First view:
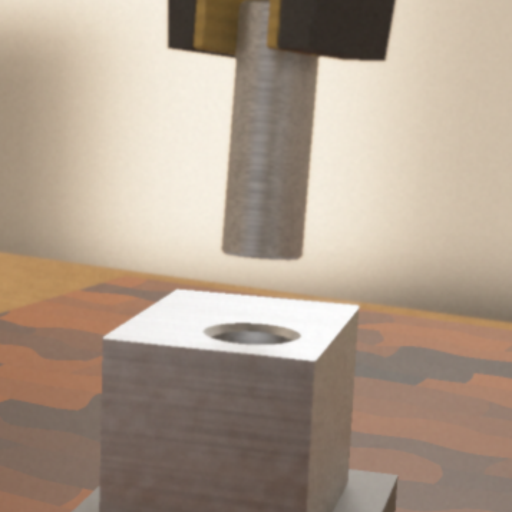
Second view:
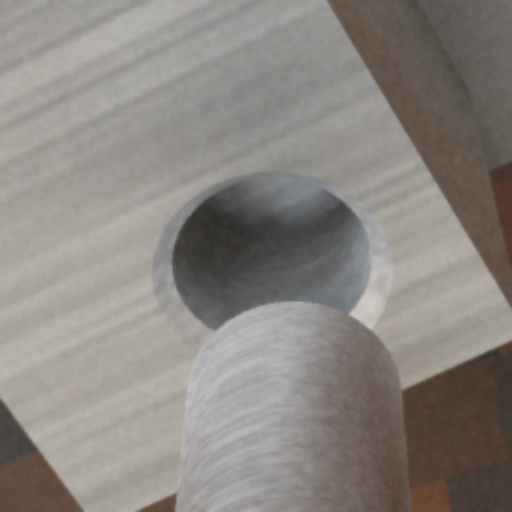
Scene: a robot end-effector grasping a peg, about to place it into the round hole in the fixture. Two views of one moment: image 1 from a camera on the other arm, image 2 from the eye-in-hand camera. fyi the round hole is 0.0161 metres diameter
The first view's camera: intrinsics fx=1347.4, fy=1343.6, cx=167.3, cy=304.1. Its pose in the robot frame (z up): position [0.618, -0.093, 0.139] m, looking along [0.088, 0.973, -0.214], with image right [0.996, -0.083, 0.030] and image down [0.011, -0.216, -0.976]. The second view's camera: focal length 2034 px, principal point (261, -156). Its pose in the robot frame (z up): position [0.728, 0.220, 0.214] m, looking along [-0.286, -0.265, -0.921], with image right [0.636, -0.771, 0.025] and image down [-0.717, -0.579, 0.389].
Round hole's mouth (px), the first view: (252, 333)
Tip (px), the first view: (261, 256)
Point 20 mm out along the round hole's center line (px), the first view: (256, 230)
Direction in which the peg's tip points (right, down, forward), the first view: [-0.07, 0.99, 0.11]
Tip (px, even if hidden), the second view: (294, 391)
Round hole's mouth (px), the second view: (272, 274)
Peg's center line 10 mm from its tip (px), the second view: (293, 472)
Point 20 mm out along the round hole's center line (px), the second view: (281, 440)
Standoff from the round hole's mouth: 15.1 mm
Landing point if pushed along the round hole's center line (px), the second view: (286, 270)
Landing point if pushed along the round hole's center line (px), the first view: (257, 334)
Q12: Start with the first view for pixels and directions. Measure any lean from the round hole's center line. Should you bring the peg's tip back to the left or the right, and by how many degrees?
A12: The right, 2.0°
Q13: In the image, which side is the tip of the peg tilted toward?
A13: Left
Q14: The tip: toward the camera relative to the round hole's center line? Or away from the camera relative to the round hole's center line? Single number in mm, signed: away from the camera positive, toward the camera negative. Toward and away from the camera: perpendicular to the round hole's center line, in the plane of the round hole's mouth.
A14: -0.4
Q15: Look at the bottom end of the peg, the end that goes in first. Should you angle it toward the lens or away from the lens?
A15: away
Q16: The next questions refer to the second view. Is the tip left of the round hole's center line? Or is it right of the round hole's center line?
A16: Right
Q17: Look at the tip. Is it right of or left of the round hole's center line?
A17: Right
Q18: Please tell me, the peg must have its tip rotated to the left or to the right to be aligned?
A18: To the left.
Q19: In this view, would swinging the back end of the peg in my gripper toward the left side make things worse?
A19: Yes
